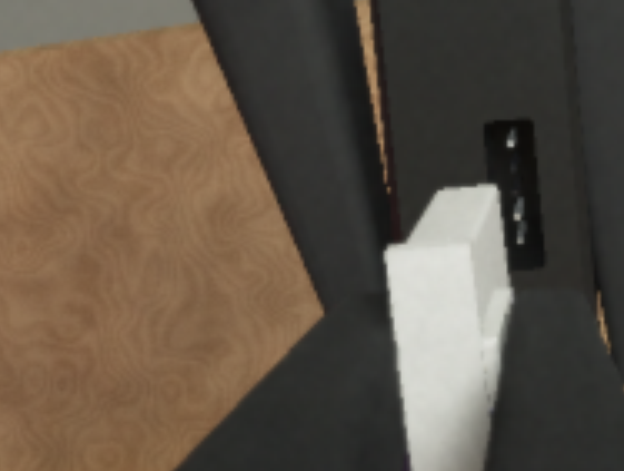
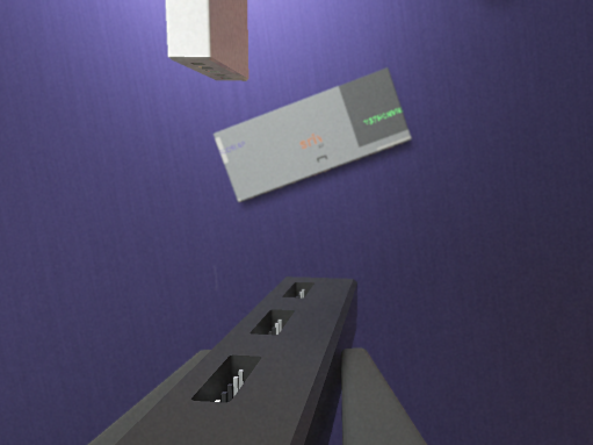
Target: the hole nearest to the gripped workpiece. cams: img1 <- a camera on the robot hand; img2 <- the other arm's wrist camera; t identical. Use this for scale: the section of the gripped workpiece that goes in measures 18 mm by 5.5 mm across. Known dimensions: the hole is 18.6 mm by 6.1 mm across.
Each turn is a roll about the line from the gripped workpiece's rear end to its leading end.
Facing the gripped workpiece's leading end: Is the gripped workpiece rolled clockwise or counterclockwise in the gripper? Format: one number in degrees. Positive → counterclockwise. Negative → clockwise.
-5.0
